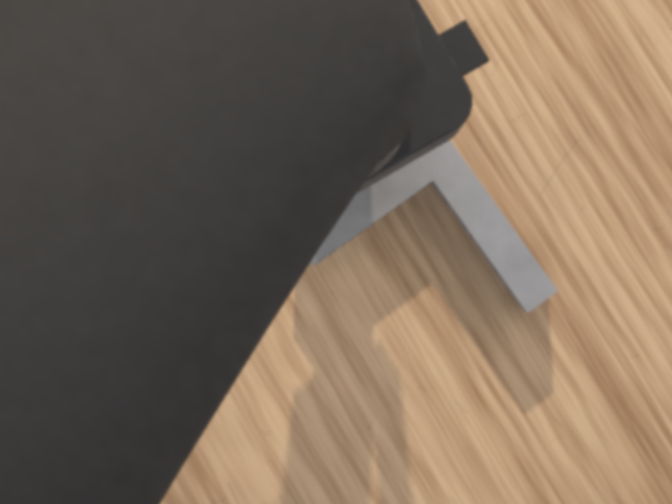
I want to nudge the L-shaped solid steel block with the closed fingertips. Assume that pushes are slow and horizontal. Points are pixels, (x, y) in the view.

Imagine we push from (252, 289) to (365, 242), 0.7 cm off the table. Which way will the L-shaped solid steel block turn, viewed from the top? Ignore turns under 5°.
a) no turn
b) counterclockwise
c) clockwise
a
